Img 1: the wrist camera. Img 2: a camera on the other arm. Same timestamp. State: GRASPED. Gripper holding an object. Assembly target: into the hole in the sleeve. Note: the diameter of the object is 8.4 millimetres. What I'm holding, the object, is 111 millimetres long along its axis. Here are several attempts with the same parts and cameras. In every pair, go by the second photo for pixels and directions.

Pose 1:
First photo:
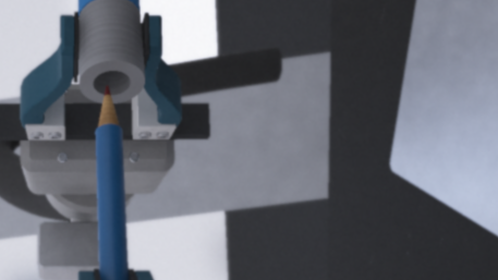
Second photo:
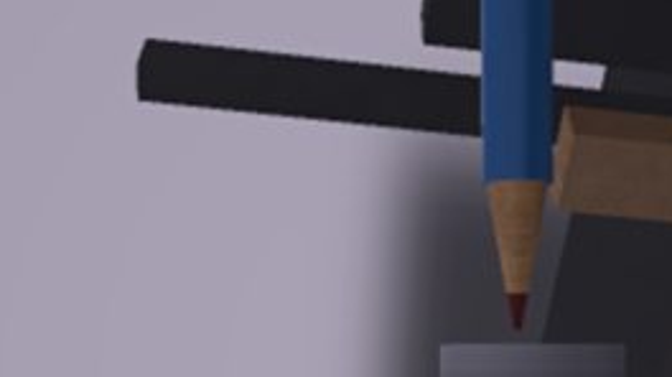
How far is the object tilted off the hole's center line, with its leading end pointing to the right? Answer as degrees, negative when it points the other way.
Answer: 0

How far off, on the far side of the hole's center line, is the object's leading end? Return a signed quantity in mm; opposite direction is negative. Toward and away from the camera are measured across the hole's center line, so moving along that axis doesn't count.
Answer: +1

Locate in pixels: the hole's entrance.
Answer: (531, 344)

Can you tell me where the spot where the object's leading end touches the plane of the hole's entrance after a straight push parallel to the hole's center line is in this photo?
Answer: (517, 344)

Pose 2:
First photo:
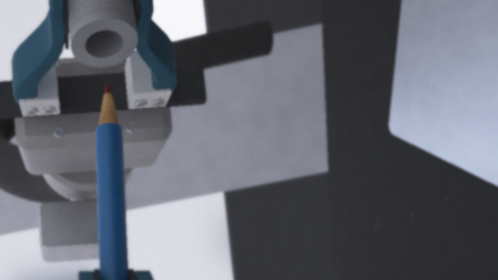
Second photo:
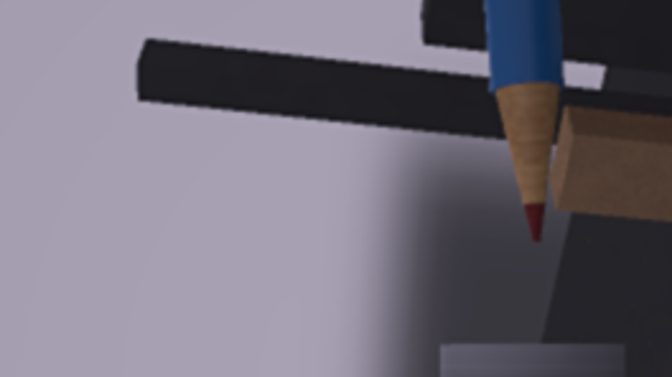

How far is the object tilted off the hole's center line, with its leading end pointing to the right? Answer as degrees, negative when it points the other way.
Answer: +3

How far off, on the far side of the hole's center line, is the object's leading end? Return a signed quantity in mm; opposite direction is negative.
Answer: -5

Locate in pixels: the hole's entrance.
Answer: (531, 344)

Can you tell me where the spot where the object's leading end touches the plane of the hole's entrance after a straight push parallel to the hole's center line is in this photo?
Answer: (536, 344)

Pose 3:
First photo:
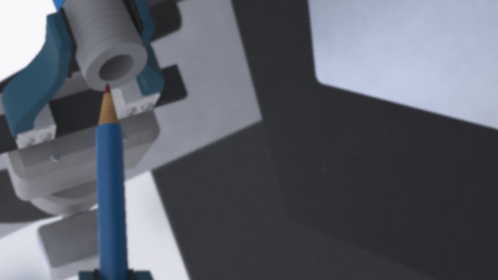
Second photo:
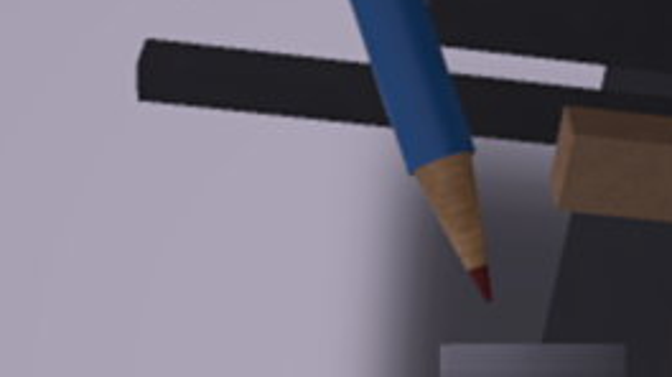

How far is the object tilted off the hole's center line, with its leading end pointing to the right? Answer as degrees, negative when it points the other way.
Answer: +19

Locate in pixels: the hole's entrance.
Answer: (531, 344)

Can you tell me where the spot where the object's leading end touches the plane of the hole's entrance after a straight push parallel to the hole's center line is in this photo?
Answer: (489, 344)

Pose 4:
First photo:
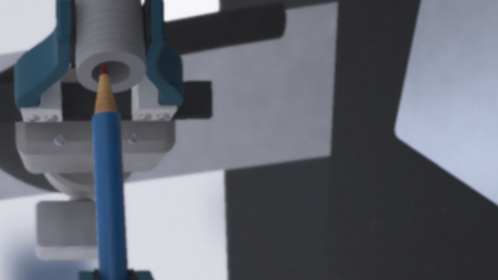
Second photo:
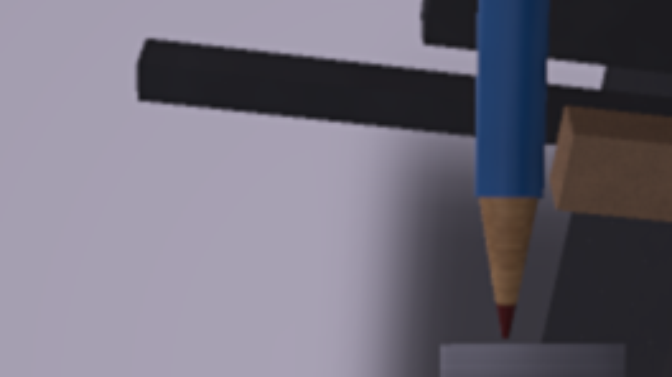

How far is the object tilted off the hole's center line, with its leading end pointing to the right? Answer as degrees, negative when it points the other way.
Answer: -2

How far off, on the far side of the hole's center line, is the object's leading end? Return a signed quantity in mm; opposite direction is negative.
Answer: +6

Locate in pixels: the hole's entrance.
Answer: (531, 344)

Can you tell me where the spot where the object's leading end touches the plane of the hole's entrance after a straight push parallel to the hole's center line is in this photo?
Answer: (505, 344)

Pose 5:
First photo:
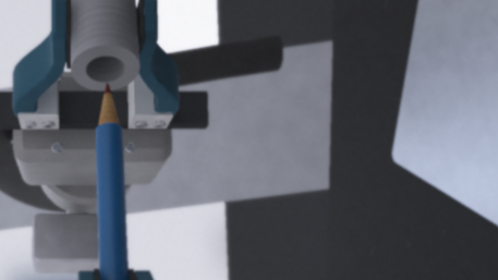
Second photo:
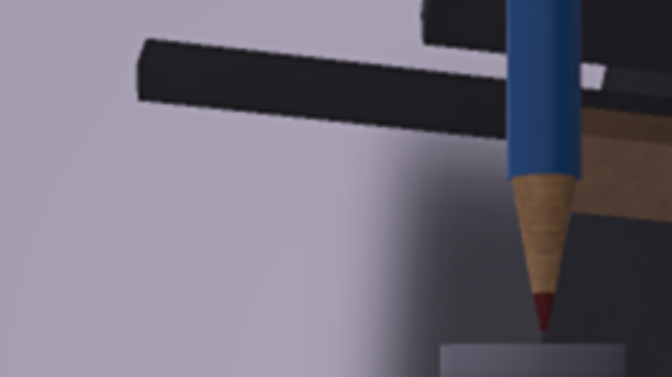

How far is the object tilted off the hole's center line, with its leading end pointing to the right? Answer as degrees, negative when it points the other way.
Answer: 0

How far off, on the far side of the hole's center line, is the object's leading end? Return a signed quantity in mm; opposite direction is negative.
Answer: -5

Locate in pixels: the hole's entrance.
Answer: (531, 344)

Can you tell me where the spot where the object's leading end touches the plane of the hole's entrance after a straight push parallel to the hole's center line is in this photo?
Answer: (543, 344)
